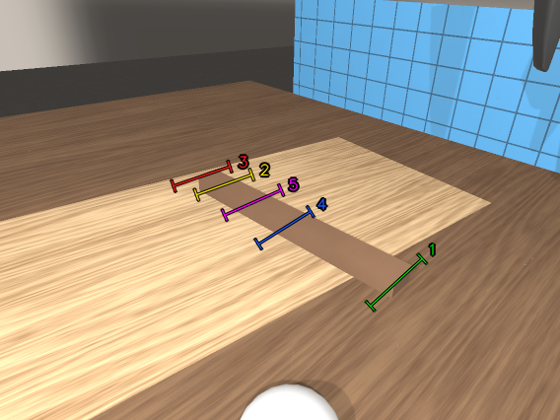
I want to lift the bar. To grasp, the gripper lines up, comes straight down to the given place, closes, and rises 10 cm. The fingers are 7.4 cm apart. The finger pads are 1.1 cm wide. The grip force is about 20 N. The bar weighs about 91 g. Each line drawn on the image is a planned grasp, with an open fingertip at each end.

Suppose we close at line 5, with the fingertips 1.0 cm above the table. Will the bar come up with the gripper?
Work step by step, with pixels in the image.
Open fingertips: (224, 215) and (281, 190)
Way in: clear.
The fingers overlap it by 0.6 cm from their tips.
Width at the pads: 2.5 cm
Once gripped, the pads press on it head-on.
Weight: about 91 g
Center of mass: (287, 221), 4.7 cm horizontally from the middle of where it's gripped
The pads can hold that.
Answer: Yes
